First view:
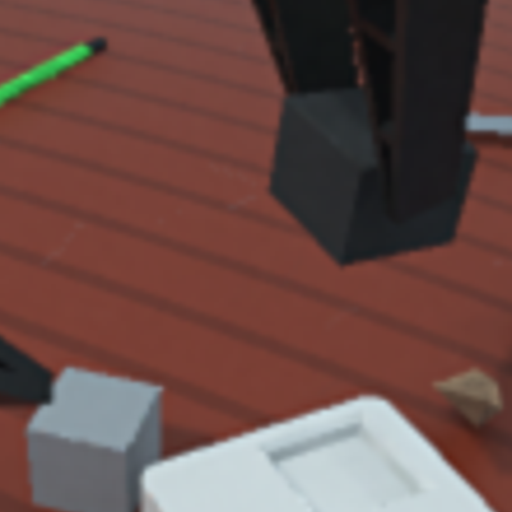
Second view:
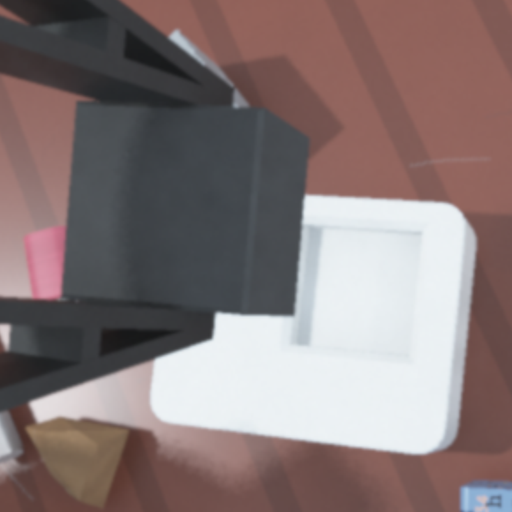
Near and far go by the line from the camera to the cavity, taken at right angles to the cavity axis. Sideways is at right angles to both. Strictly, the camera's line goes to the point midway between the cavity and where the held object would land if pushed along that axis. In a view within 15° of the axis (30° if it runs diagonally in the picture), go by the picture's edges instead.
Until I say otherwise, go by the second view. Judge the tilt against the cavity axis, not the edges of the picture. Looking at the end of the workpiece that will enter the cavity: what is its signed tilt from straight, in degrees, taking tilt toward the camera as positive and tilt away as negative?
-4°
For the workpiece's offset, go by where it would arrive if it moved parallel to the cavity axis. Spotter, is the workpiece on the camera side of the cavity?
No
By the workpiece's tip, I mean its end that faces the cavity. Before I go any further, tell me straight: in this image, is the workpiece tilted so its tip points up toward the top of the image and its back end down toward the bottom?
Yes
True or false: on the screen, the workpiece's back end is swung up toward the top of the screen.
False
